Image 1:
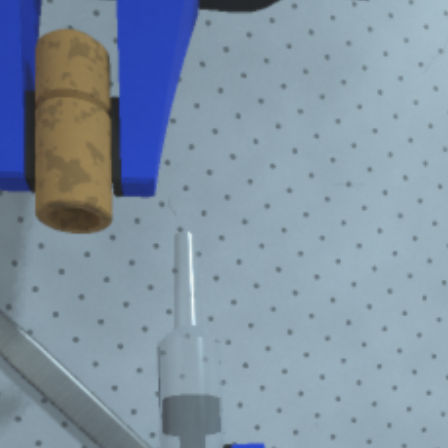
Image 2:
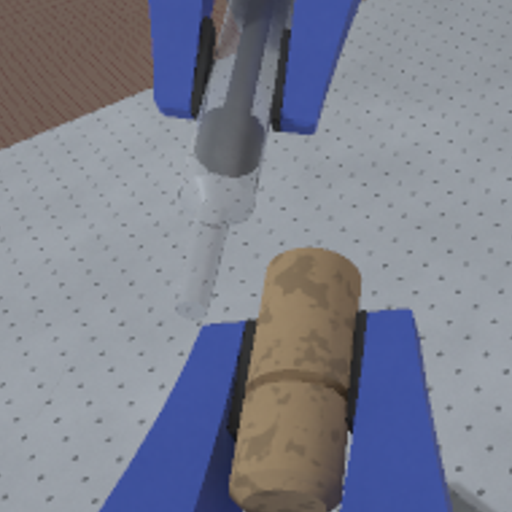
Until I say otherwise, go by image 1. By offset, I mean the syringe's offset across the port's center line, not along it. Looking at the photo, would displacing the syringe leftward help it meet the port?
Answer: Yes
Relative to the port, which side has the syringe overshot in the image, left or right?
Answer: Right
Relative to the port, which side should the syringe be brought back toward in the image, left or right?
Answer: Left
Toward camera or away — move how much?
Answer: 5 mm toward the camera.
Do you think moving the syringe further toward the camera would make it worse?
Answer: No
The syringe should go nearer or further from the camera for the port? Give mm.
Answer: Nearer, 5 mm.
